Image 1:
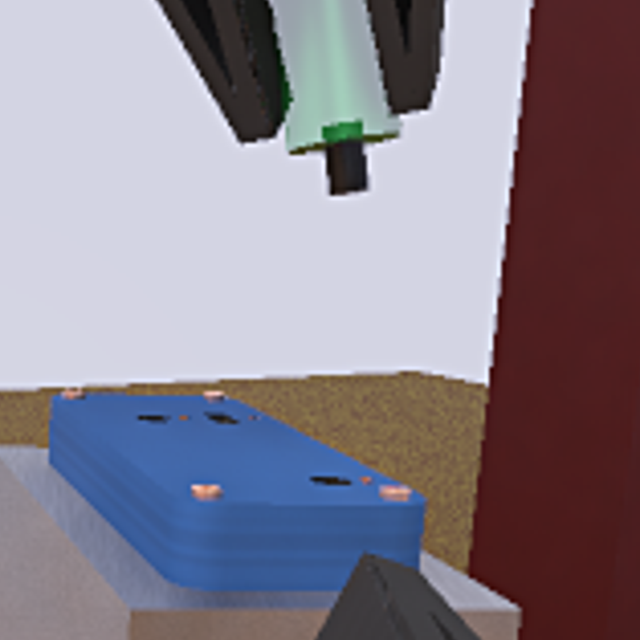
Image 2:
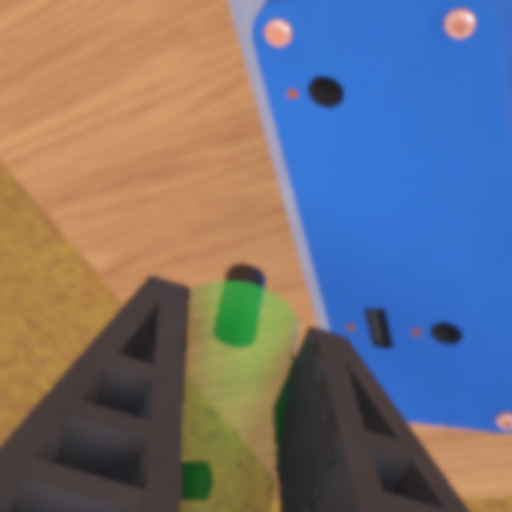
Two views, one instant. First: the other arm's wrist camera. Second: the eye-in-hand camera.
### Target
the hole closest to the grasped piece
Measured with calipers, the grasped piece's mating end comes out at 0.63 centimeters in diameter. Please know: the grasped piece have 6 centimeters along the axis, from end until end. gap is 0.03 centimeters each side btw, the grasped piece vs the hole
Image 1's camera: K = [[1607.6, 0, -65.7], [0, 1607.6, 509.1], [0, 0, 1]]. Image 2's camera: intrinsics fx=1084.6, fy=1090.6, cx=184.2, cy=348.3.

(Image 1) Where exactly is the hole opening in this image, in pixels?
(330, 480)
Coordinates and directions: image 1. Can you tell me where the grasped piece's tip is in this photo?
(349, 193)
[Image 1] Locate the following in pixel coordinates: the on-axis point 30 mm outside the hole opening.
(347, 299)
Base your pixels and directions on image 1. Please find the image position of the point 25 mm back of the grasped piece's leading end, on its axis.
(332, 34)
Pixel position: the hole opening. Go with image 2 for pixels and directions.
(325, 92)
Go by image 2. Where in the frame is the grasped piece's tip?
(245, 275)
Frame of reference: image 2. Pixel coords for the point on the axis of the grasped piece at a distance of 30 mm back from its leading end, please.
(212, 451)
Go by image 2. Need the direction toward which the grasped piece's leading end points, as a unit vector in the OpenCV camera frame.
[0.18, -0.83, 0.54]
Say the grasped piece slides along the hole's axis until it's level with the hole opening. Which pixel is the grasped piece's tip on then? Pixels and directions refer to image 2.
(333, 91)
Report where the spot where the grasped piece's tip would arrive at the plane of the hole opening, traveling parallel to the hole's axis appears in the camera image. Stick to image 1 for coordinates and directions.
(322, 480)
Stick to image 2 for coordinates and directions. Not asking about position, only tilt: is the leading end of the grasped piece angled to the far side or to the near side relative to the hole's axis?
near side
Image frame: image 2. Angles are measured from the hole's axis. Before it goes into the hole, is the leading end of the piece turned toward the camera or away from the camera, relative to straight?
toward
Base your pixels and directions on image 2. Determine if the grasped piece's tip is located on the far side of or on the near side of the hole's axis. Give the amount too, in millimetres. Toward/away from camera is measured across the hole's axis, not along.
near side, 0.8 mm
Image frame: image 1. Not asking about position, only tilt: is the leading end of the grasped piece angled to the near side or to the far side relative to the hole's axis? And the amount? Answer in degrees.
near side, 5 deg
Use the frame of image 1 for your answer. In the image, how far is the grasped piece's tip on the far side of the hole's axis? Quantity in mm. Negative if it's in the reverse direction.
-0.6
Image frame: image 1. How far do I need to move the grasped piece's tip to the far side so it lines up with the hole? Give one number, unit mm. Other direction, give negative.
+0.6
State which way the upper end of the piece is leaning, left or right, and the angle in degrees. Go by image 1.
Left, 11 degrees
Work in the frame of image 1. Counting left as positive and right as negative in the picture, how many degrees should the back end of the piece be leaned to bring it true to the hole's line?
-11°
